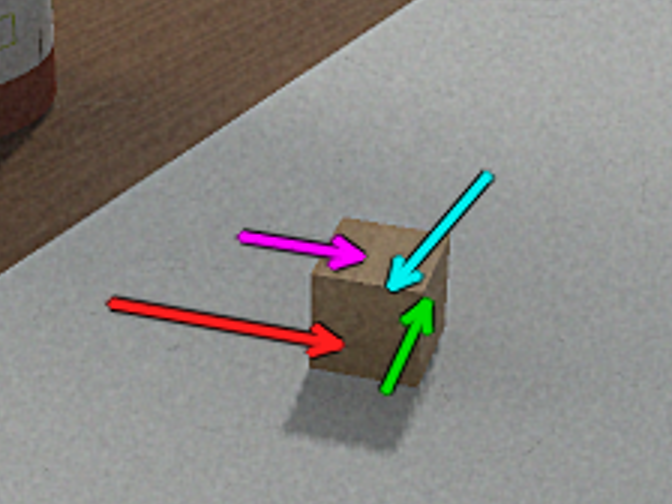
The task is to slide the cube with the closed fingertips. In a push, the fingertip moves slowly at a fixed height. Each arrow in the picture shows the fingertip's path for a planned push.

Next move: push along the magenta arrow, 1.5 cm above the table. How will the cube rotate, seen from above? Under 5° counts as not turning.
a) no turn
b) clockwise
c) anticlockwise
b
